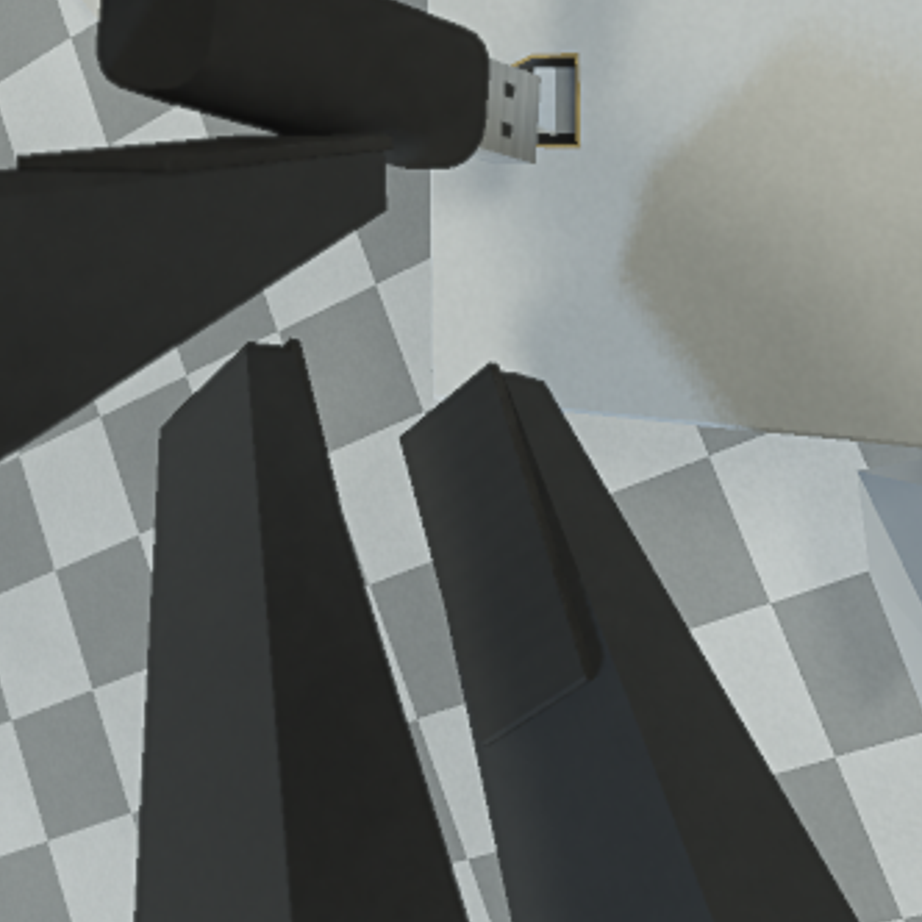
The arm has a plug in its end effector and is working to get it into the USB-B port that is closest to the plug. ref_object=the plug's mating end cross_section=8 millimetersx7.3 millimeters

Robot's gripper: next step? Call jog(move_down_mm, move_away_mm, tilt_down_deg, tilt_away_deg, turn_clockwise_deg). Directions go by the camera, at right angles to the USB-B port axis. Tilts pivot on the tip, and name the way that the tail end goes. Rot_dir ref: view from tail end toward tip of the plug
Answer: jog(-1.8, 2.6, 10, 0, 0)
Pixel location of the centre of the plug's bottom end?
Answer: [504, 120]
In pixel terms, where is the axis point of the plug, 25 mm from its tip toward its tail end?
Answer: [351, 71]
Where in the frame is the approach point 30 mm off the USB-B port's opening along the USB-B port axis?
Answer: [368, 102]
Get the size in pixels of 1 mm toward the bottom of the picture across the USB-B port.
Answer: 10.4
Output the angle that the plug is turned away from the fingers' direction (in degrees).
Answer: 12
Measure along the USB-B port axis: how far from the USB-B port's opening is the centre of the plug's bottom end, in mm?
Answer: 11.7 mm
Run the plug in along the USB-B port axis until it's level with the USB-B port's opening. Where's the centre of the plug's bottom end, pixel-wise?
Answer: [566, 119]
